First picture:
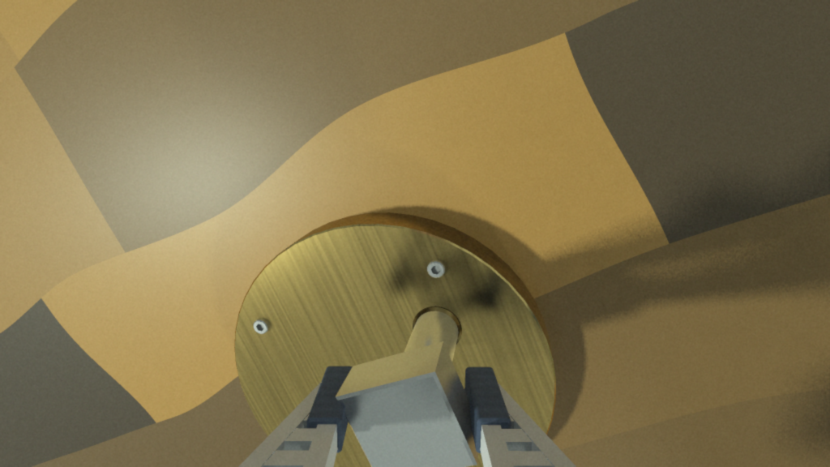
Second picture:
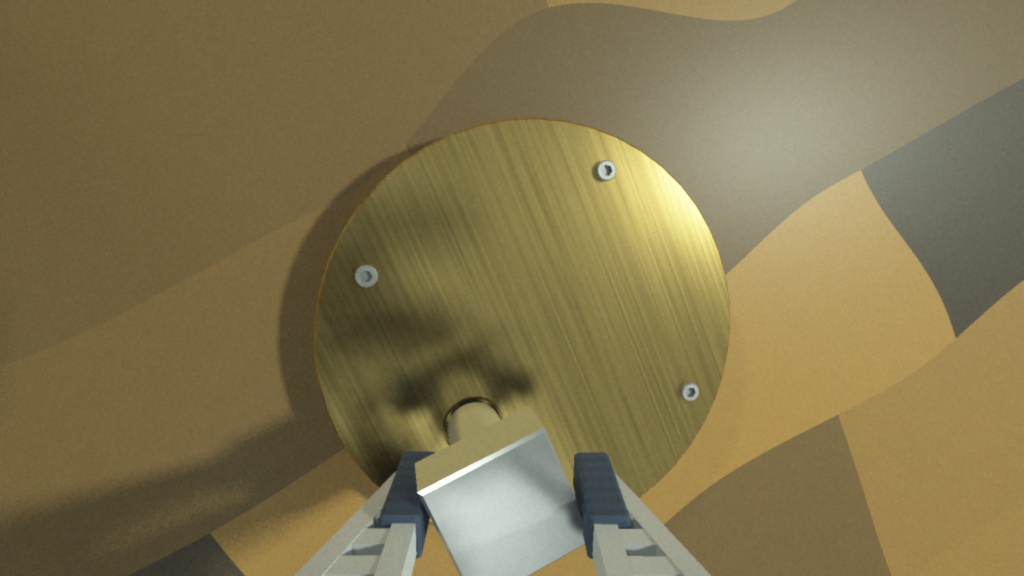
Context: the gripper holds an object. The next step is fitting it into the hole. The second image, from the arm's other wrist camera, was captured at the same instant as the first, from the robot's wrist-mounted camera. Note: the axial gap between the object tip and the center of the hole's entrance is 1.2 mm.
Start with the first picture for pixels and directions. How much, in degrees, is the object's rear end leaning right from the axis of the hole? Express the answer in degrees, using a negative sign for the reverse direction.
0
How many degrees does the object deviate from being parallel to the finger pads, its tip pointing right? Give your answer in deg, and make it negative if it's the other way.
12
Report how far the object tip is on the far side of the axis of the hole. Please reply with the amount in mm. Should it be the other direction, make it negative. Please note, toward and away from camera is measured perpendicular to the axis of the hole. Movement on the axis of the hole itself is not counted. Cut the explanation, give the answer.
-0.1
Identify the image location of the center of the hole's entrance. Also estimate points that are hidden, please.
(437, 328)
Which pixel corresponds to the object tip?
(436, 330)
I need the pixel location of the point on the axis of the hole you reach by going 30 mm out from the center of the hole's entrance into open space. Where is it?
(413, 406)
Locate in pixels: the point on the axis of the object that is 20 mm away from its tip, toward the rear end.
(421, 378)
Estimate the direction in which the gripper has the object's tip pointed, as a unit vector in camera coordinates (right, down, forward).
[0.19, -0.30, 0.94]
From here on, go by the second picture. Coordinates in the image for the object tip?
(474, 428)
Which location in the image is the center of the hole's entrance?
(473, 426)
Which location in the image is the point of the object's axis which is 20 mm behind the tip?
(491, 470)
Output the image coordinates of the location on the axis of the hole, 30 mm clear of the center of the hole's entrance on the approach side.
(500, 494)
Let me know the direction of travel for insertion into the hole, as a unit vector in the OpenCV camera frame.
[-0.22, -0.11, 0.97]
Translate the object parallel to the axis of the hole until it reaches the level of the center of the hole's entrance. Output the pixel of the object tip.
(473, 426)
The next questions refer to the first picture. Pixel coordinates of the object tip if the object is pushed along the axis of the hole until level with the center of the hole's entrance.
(437, 328)
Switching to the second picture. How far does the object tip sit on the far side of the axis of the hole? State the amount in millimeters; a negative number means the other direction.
0.1
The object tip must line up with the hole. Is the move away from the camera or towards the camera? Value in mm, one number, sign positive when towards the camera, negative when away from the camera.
0.1
